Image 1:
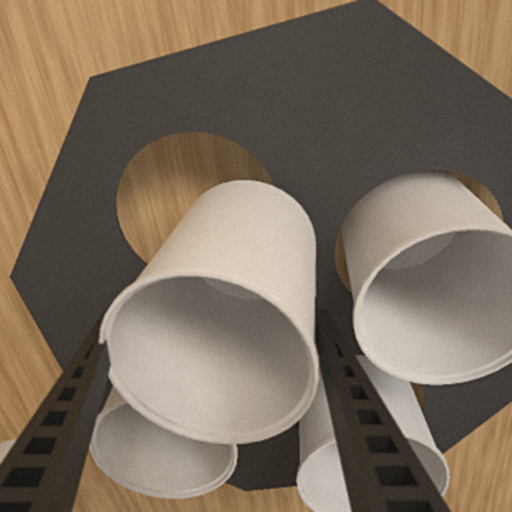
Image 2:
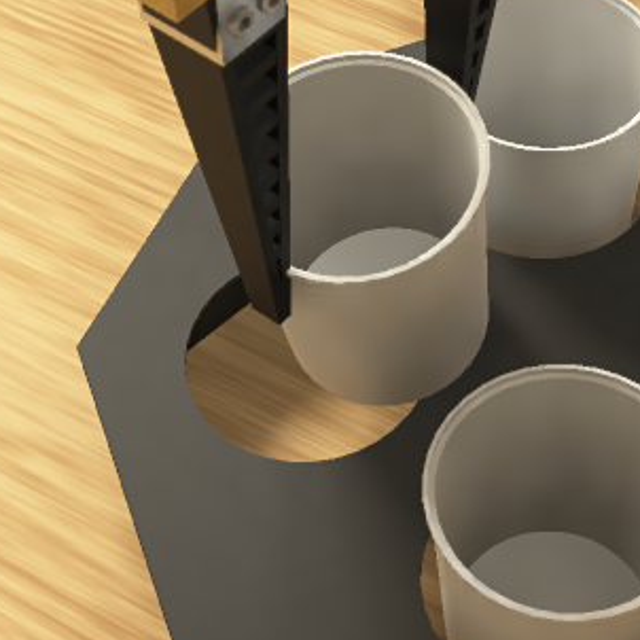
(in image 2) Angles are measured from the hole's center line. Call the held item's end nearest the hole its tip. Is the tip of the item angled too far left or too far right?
Too far right
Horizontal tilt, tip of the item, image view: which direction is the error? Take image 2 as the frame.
Right
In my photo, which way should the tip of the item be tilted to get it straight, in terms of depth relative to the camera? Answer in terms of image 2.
Toward the camera
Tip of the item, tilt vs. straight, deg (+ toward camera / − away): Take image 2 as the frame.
-5.8°
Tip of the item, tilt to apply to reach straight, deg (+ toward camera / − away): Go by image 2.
5.8°
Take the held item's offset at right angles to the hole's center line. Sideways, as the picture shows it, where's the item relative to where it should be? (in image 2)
Too far right
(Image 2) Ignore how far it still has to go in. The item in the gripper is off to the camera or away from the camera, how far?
Away from the camera, 7.4 mm.
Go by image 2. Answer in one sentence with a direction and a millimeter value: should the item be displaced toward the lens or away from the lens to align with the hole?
It should be displaced 7.4 mm toward the lens.
